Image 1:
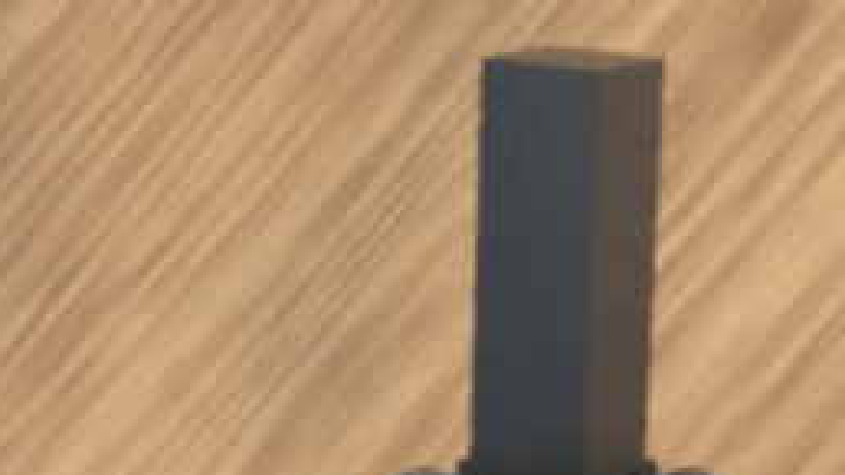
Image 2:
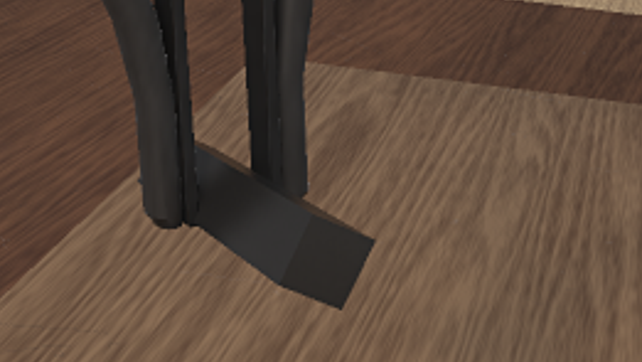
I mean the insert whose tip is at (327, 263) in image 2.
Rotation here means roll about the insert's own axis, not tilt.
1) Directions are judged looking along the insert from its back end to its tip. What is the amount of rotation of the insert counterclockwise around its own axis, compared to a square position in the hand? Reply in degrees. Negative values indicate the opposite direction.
30
